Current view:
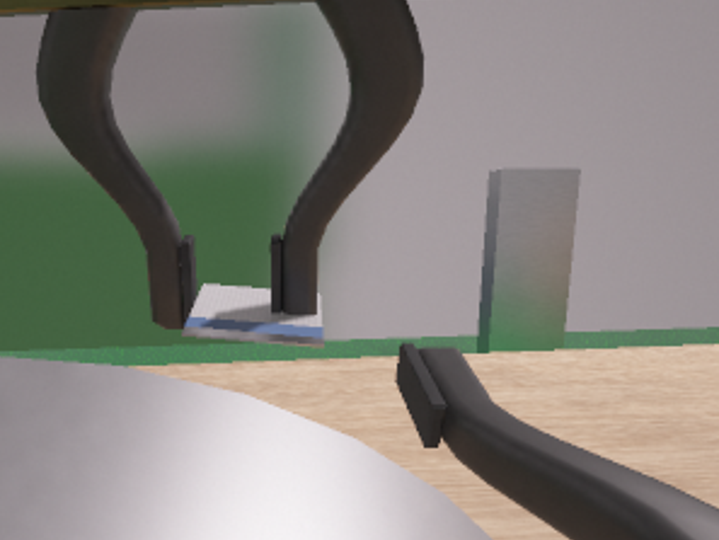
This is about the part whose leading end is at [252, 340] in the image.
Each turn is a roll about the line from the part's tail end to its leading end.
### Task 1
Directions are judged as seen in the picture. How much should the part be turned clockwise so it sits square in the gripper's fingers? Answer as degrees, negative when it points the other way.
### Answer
-5
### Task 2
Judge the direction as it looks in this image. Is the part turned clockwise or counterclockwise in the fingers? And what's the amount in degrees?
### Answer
5 deg clockwise
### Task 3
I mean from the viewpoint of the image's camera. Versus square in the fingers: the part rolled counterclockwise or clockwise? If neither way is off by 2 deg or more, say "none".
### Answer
clockwise
